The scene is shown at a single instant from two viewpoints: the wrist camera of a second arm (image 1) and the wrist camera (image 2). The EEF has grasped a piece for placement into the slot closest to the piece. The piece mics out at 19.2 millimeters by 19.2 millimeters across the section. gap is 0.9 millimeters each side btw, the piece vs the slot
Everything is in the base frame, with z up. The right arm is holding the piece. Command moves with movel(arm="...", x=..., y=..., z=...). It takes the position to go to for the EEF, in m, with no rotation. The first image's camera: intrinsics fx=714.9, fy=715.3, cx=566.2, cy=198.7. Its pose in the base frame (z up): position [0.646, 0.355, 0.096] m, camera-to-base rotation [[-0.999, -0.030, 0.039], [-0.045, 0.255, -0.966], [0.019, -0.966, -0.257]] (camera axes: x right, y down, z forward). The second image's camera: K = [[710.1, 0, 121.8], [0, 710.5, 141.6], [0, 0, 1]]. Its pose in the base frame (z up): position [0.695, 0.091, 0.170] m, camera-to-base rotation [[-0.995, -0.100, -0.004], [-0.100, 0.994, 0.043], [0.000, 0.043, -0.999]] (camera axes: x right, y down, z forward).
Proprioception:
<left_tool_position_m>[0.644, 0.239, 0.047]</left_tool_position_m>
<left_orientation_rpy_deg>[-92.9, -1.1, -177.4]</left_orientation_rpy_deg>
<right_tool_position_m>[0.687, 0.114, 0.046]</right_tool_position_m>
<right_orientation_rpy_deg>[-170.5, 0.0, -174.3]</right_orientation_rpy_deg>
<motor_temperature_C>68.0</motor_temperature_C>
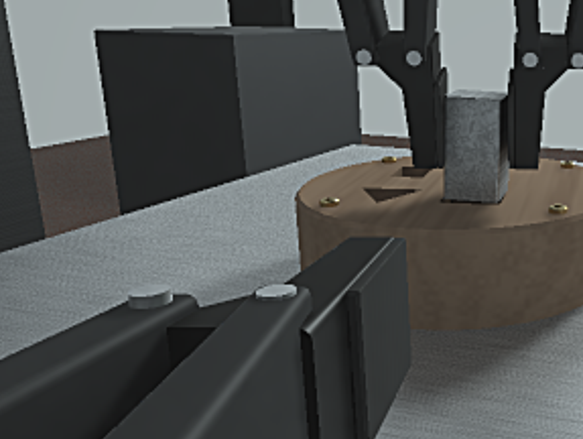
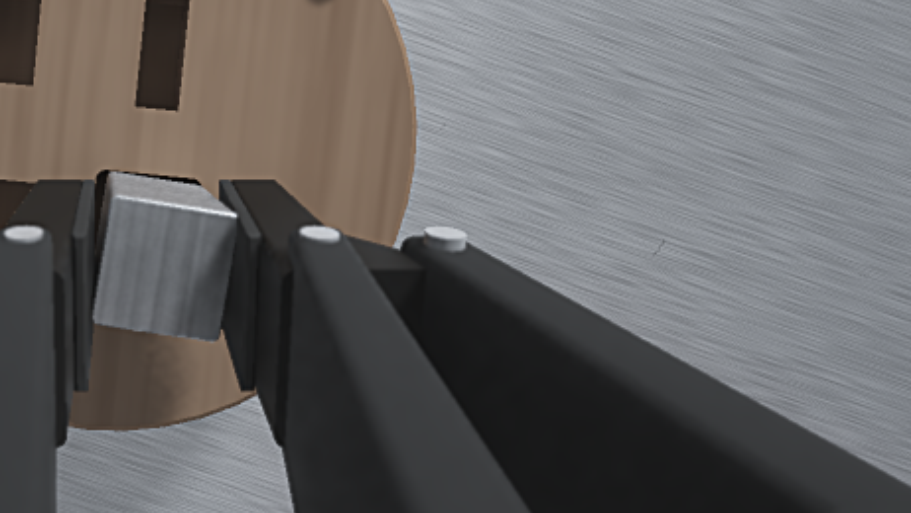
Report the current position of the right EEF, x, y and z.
[0.687, 0.114, 0.046]

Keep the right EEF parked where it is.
movel(arm="right", x=0.687, y=0.114, z=0.046)

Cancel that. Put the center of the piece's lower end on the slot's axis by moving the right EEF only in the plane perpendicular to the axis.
movel(arm="right", x=0.688, y=0.114, z=0.046)

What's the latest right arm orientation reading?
[-170.5, 0.0, -174.3]
